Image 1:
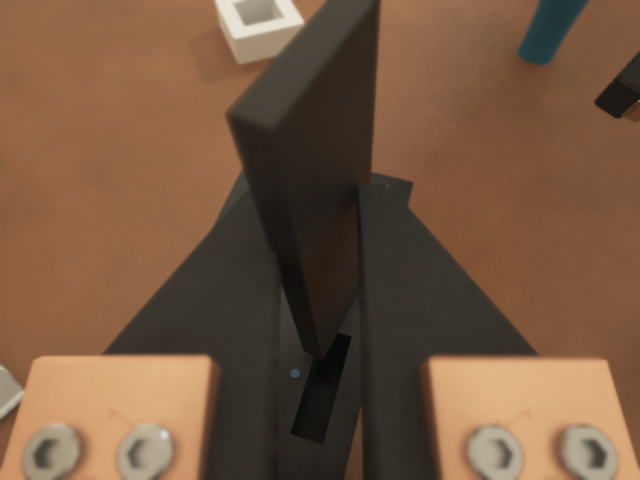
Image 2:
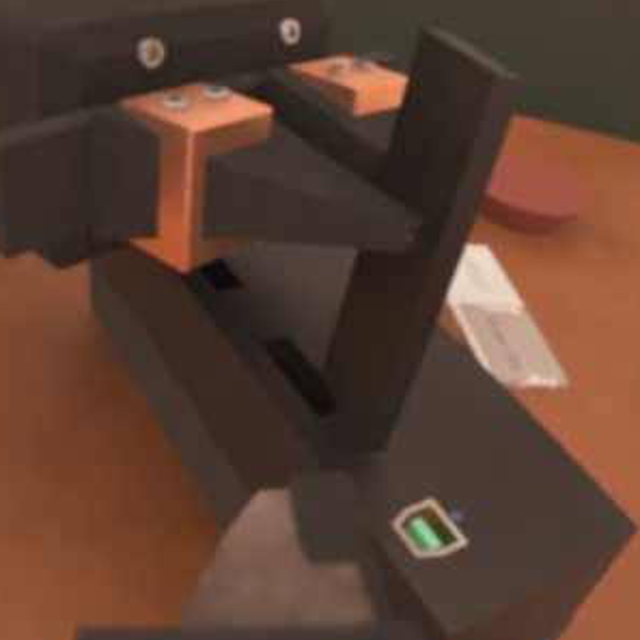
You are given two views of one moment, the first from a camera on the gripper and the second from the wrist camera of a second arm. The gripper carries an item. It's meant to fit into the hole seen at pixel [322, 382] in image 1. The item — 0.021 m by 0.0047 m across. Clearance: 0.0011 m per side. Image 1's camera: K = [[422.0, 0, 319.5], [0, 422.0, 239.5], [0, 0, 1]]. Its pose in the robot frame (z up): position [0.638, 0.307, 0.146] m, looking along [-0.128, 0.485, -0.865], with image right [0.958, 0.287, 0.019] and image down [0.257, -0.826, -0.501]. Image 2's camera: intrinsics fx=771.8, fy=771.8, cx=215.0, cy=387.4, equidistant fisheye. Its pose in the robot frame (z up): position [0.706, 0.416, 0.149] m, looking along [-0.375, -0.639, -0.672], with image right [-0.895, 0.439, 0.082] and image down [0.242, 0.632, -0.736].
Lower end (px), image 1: (335, 315)
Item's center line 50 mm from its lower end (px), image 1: (321, 170)
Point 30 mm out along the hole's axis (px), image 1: (327, 341)
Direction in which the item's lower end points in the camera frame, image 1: [0.07, 0.52, 0.85]
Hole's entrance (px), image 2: (301, 373)
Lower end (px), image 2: (350, 411)
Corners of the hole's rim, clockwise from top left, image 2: (257, 342), (287, 334), (348, 407), (317, 417)
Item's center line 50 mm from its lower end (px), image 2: (436, 159)
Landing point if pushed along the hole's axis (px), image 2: (347, 421)
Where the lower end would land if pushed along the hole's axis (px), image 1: (335, 318)
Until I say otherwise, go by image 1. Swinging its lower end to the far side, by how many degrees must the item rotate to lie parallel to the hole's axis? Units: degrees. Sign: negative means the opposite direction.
1
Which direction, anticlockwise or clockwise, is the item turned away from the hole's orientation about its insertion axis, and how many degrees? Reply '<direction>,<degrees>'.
clockwise,12
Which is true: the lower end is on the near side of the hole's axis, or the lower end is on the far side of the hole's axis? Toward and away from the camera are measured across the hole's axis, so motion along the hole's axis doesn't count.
Far side
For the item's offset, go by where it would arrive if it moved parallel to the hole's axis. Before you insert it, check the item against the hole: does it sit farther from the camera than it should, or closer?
Farther
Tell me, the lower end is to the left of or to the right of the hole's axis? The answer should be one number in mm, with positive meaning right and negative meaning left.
0.8
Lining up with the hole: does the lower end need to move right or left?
Left
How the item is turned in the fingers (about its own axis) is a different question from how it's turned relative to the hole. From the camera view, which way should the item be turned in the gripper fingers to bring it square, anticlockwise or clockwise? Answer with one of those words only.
anticlockwise
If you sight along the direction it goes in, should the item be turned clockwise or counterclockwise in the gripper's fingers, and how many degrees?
Counterclockwise, 29 degrees
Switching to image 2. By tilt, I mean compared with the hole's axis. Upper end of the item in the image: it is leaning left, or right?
right
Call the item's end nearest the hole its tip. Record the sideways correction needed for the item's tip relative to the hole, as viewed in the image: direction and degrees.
Right, 4°
